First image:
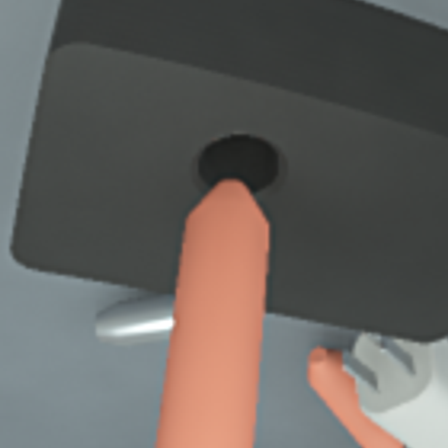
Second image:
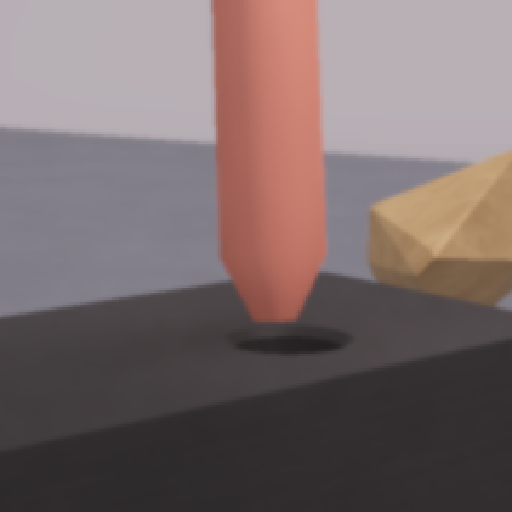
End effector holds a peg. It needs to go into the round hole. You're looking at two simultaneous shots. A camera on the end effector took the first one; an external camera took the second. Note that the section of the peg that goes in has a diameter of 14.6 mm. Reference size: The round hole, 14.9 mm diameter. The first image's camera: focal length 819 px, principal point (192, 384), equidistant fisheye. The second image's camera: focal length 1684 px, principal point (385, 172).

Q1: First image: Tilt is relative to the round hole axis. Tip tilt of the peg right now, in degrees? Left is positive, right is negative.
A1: -7°

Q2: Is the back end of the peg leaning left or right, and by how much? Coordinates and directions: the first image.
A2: Left, 7°

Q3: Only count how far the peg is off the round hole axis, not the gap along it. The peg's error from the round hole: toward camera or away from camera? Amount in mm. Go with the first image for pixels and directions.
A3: Away from camera, 3.0 mm.

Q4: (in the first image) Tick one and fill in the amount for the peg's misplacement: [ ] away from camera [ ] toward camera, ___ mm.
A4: Away from camera, 3.0 mm

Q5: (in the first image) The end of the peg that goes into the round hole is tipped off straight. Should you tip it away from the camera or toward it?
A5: away

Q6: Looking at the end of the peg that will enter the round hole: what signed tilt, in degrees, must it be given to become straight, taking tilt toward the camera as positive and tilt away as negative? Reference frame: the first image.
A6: -6°
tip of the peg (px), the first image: (231, 190)
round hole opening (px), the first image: (239, 170)
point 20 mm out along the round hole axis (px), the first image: (244, 252)
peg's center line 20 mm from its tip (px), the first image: (221, 281)
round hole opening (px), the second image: (288, 339)
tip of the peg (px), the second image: (275, 320)
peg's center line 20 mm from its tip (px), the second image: (270, 173)
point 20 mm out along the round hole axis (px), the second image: (290, 191)
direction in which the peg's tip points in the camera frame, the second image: [0.03, 1.00, -0.02]
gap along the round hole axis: 1.9 mm
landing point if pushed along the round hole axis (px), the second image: (275, 334)
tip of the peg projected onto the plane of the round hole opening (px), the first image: (231, 183)

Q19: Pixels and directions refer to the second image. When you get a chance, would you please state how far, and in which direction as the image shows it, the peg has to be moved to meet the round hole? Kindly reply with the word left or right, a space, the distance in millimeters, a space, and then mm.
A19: right 1.9 mm

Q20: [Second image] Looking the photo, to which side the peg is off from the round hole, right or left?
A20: Left
